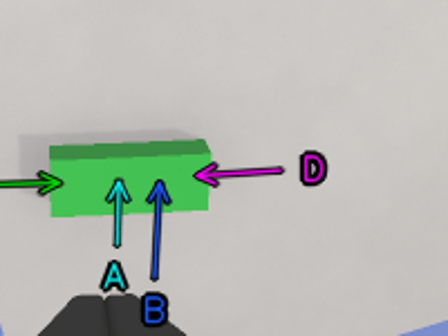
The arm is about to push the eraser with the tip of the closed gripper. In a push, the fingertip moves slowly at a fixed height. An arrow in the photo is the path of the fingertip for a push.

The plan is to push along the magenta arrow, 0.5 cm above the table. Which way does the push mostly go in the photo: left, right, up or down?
left

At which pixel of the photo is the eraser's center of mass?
[129, 178]

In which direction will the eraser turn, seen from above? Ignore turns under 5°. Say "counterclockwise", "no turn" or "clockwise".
no turn
